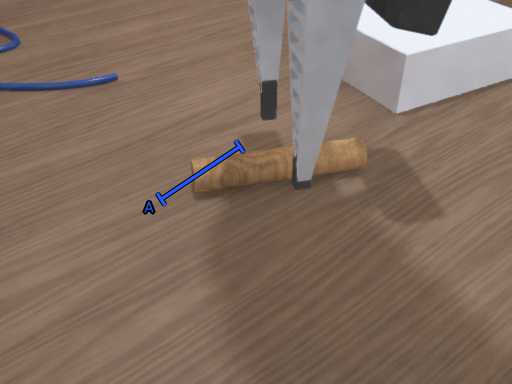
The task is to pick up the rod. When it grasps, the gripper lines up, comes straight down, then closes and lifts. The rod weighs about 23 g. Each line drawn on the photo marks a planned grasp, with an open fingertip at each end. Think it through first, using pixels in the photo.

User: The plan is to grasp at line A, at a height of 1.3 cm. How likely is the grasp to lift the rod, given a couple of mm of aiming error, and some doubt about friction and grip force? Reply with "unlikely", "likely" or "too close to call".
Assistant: Open fingertips: (161, 199) and (239, 146)
Way in: clear.
The fingers overlap it by 0.8 cm from their tips.
They meet a corner or a slope.
That's too steep for friction to hold.
Answer: unlikely
